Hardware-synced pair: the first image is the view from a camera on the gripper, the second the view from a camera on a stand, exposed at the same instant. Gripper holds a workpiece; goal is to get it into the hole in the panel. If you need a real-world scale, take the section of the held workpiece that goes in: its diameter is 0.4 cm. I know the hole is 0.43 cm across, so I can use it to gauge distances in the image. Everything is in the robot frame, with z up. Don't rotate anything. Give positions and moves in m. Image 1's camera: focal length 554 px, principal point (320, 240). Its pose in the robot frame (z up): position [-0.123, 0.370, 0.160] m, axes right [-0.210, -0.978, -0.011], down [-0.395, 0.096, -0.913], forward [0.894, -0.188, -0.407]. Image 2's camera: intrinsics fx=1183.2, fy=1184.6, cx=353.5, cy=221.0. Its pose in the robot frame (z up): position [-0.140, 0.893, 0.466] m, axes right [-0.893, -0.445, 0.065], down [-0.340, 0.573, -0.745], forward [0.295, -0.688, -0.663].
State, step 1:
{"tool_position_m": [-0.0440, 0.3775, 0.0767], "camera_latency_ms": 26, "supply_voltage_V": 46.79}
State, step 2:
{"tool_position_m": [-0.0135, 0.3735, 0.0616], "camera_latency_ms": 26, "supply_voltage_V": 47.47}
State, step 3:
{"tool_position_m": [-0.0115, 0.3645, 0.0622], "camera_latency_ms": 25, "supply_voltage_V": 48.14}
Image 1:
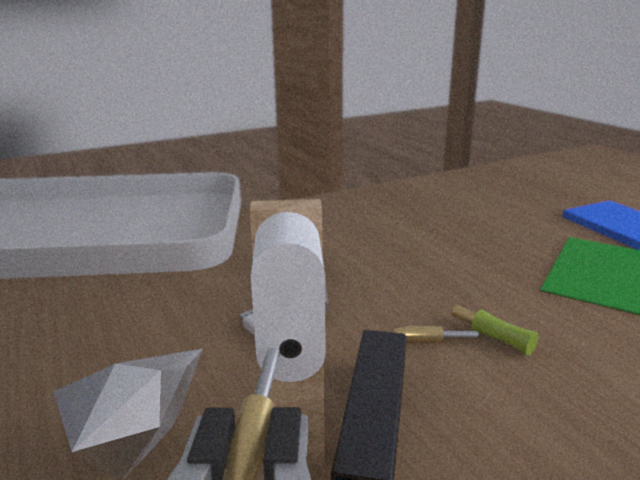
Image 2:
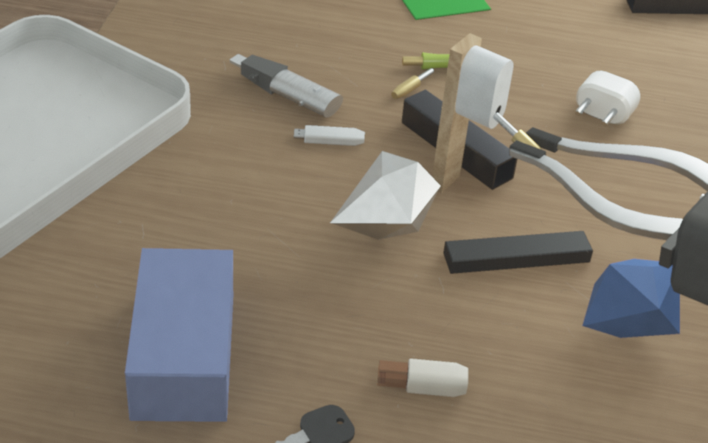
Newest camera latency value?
25 ms

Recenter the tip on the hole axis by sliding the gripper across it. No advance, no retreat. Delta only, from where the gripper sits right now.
[-0.0007, -0.0048, 0.0002]

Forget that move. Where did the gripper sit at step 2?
[-0.0135, 0.3735, 0.0616]
